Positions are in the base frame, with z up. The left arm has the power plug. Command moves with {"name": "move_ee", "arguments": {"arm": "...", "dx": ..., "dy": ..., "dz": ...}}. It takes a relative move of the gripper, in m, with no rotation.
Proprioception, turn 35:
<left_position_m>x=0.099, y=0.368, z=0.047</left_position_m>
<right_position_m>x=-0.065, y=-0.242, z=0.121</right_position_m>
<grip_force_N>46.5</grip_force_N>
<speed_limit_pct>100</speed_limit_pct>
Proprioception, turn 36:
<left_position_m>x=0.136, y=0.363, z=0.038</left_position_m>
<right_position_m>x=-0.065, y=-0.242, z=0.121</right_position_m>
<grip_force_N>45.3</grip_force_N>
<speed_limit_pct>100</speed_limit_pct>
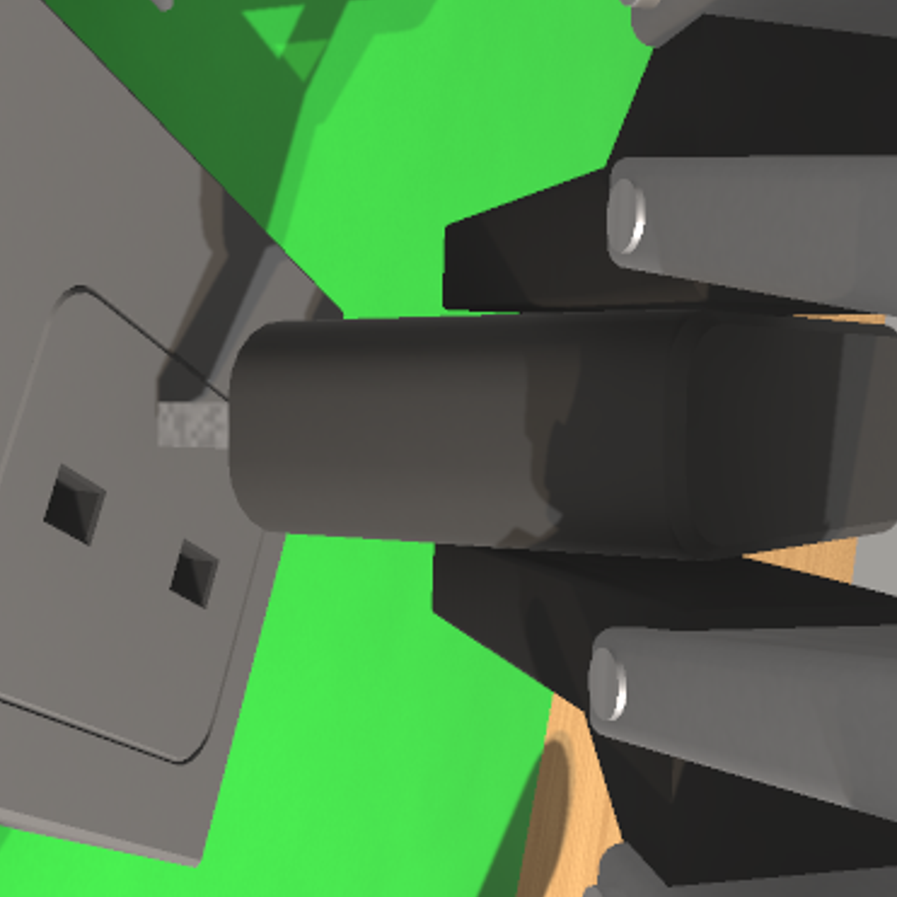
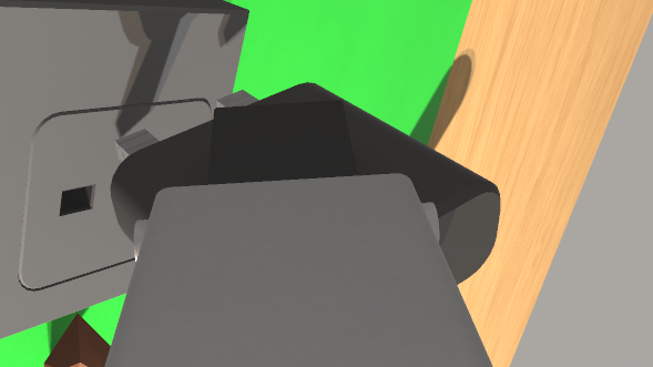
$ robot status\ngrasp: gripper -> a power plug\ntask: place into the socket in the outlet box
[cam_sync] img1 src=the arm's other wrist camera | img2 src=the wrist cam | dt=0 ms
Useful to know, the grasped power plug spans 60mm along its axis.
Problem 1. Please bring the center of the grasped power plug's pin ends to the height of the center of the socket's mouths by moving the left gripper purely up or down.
{"name": "move_ee", "arguments": {"arm": "left", "dx": 0.000, "dy": 0.000, "dz": -0.005}}
